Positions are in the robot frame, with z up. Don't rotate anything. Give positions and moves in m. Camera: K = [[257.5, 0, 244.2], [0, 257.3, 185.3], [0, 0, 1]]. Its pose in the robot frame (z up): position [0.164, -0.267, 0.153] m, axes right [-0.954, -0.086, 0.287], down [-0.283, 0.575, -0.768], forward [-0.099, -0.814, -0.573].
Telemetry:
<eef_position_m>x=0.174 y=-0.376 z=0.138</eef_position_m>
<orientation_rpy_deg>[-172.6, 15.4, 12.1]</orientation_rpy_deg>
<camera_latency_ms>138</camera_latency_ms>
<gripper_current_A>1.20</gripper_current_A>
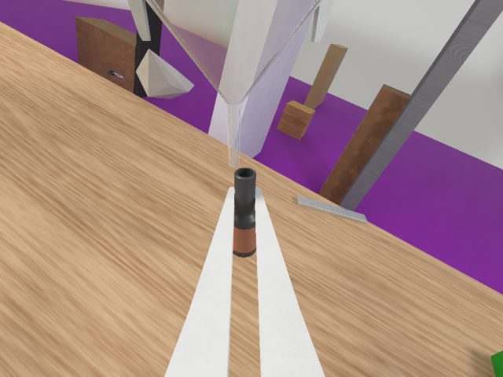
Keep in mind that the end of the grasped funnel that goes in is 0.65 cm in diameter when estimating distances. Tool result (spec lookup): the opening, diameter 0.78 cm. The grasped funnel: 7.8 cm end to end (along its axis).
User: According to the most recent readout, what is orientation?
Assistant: [-172.6, 15.4, 12.1]
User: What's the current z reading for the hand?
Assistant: 0.138
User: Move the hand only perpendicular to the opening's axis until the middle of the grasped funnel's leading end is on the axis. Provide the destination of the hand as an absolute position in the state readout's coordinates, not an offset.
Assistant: x=0.168 y=-0.371 z=0.140
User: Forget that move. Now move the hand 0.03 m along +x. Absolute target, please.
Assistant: x=0.204 y=-0.376 z=0.138
